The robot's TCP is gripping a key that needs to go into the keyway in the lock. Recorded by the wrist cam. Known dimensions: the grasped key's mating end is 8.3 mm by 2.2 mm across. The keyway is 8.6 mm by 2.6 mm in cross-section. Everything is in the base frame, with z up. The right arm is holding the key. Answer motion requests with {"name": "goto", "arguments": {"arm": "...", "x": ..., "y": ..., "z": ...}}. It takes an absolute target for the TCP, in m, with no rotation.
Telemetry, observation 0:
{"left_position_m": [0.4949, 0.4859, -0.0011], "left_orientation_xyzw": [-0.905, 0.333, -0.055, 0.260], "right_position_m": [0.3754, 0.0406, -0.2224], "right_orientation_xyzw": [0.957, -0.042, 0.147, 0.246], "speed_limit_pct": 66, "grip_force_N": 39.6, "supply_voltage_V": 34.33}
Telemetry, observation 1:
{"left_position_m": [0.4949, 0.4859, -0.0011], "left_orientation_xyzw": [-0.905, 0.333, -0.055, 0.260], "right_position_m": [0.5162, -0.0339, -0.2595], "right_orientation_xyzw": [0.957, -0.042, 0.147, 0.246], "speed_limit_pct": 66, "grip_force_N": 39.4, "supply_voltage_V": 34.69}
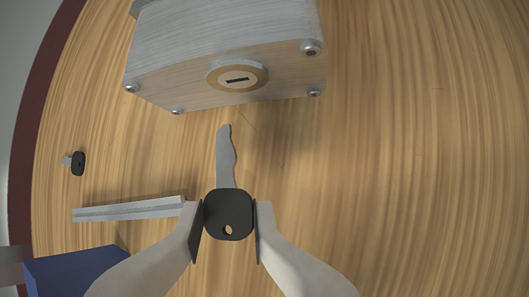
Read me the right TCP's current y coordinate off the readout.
-0.0339
